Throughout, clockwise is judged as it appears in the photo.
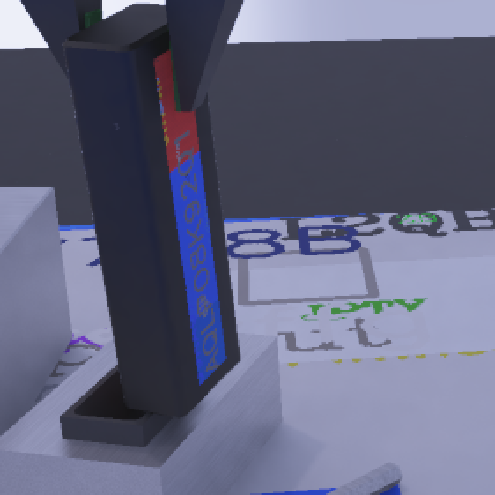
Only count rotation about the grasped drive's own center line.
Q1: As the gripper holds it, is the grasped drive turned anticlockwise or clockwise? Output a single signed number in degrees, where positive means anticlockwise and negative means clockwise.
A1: -7.2

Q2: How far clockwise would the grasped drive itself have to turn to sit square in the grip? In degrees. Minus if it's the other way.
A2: -7.2
